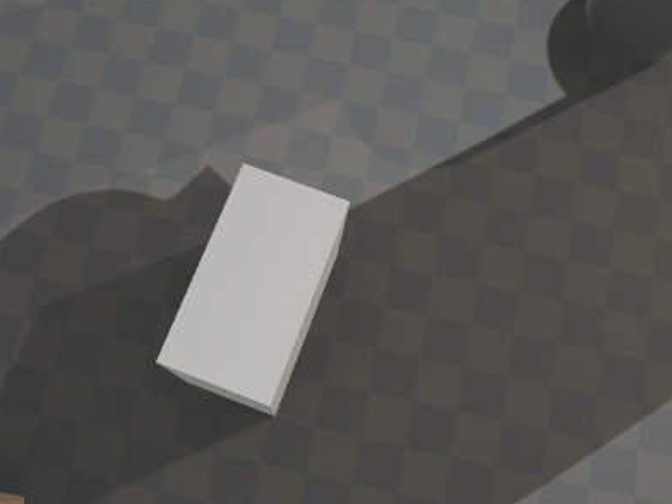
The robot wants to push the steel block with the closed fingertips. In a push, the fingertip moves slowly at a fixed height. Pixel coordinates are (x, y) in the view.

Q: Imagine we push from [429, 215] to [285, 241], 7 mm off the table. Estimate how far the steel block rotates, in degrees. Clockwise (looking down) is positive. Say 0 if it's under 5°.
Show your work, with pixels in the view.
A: In the view, it goes mostly left.
The center of mass is at [260, 300]. Projected to the push's height, it's at [262, 313].
The push's line passes above the center of mass.
Pushing left, above the center of mass, turns it counterclockwise.
Answer: -27
